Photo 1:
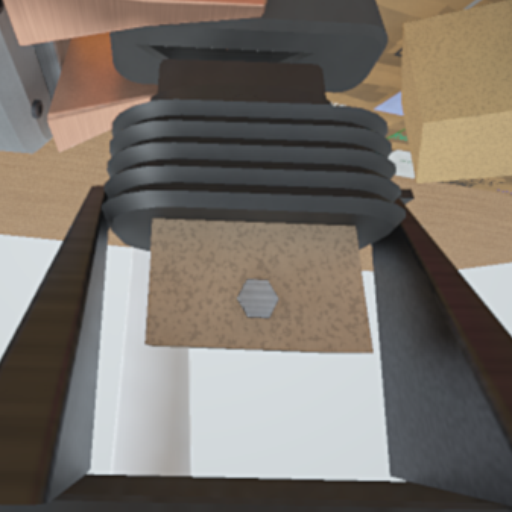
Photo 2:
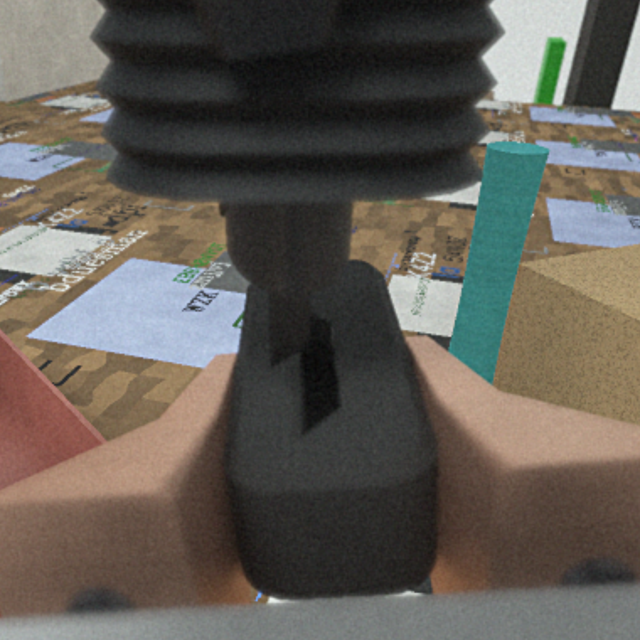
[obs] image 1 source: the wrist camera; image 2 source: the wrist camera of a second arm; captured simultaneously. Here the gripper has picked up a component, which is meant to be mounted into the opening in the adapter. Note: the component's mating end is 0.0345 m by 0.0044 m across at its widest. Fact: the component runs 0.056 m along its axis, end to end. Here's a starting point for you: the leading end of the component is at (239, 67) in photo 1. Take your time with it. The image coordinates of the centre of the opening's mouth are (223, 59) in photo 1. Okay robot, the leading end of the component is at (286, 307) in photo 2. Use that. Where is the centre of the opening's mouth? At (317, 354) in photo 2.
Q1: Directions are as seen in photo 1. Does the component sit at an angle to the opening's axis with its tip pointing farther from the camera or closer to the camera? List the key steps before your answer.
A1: If it were straight, the component would be seen about 47° from end-on
It's seen about 54° from end-on
Its tail end leans 54 - 47 = 7° farther from the camera, so its tip points closer to the camera
Final answer: Closer
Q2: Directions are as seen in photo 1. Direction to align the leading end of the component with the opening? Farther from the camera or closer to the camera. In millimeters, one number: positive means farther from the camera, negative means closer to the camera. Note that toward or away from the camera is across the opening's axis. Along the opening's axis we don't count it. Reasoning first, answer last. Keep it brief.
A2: Photo 1: tip at (239, 67), opening at (223, 59)
Photo 2: tip at (286, 307), opening at (317, 354)
Let g be the gap along the axis, d the offset away from photo 1's camera, and s the offset to the right in photo 1
s ≈ 3.4 mm
In photo 1 it looks 2.0 mm out along the axis: 0.72 g + 0.69 d - 0.02 s = 2.0
In photo 2 it looks -3.4 mm across the axis (right is positive): 0.98 d - 0.18 s = -3.4
Solving: g = 5.6 mm, d = -2.8 mm
Final answer: +2.8
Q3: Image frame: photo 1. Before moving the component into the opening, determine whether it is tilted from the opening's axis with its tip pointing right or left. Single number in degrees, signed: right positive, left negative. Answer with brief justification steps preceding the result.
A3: Tip at (239, 67)
50 mm back along its center line: (246, 311)
If it were straight, that would be at (256, 306)
The difference has a component of 9.5 px left
At about 6.28 px/mm, that's 9.5 / 6.28 = 1.5 mm
Its tail end leans asin(1.5 / 50) = 2° that way, so its tip points right
Final answer: +2
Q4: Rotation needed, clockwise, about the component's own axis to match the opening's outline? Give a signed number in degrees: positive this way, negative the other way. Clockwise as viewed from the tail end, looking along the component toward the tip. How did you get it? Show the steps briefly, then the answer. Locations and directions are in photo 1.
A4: Across its tip, its midline runs from (166, 65) to (312, 69)
Matched to the opening, that would run from (166, 63) to (311, 71)
So it's rolled about 2° counterclockwise
Final answer: +2
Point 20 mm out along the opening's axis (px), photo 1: (226, 130)
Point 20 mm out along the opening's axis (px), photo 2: (303, 196)
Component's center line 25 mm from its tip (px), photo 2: (289, 94)
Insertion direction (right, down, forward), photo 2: [0.12, 0.85, 0.51]
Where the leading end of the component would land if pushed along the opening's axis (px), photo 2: (290, 346)
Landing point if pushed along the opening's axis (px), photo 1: (237, 49)
